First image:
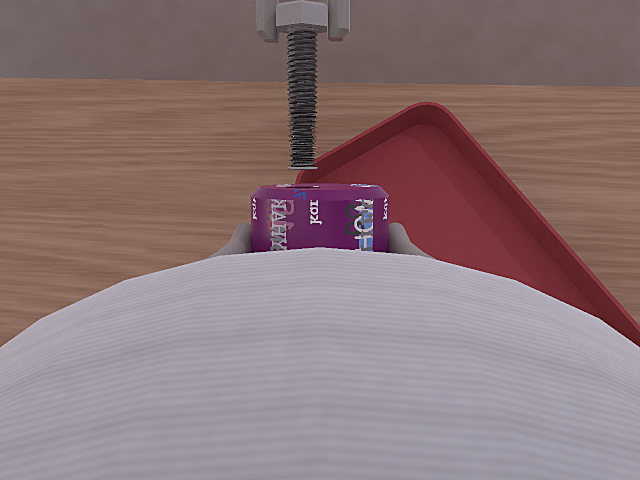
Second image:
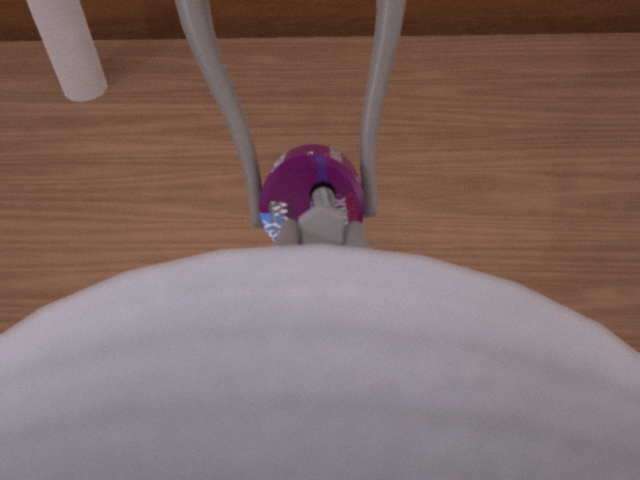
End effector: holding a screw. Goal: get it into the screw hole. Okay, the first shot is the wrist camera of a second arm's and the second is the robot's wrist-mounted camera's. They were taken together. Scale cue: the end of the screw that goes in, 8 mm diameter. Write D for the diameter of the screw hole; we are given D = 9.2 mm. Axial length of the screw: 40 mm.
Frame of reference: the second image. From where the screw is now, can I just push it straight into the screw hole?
Yes. It's lined up and straight, so guide it straight in.
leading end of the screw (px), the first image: (302, 169)
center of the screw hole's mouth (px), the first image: (303, 187)
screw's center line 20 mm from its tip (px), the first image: (302, 90)
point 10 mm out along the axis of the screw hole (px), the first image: (303, 148)
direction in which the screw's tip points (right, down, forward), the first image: [0.00, 0.99, 0.14]
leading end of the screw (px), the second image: (323, 198)
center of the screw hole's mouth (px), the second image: (322, 194)
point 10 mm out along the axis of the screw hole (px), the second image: (322, 201)
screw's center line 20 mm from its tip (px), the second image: (322, 213)
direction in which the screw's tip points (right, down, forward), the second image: [0.01, -0.30, 0.96]
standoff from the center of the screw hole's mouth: 4.6 mm
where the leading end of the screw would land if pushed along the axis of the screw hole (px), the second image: (323, 195)
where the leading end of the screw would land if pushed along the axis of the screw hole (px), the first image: (302, 187)
